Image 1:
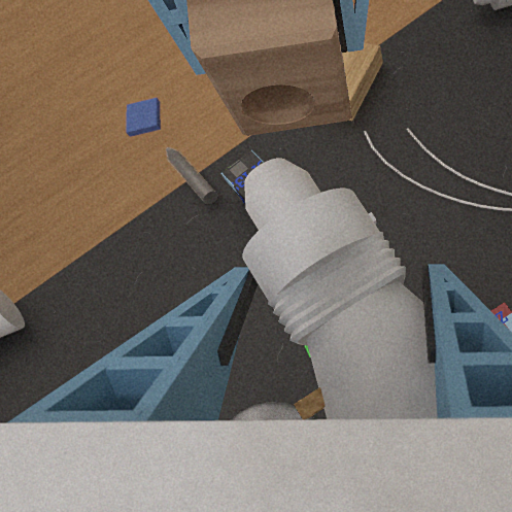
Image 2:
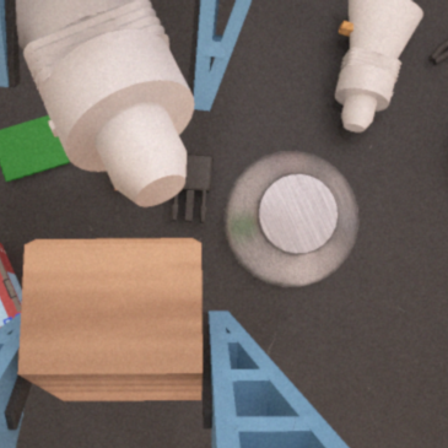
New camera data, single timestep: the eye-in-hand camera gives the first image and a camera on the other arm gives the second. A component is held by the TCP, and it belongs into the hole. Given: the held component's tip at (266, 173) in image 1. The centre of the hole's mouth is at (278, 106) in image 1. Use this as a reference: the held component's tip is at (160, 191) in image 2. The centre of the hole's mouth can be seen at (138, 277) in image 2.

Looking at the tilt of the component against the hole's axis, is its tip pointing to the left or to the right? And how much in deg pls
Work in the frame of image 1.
24 degrees left
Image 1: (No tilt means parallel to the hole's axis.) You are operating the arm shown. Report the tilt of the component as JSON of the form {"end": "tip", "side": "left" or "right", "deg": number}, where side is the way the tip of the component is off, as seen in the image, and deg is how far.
{"end": "tip", "side": "left", "deg": 24}
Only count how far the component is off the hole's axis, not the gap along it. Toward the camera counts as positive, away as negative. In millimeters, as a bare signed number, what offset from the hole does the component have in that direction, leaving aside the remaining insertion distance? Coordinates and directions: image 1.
1.4
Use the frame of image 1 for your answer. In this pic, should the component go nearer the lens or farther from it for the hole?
Farther
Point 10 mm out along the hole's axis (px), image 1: (282, 140)
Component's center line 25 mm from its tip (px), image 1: (316, 253)
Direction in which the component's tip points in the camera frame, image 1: [-0.54, -0.83, 0.16]
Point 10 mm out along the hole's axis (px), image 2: (139, 235)
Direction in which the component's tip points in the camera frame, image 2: [0.41, 0.88, -0.23]
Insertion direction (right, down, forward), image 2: [0.00, 0.98, -0.22]
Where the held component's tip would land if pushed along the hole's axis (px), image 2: (160, 274)
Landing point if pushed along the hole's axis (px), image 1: (258, 104)
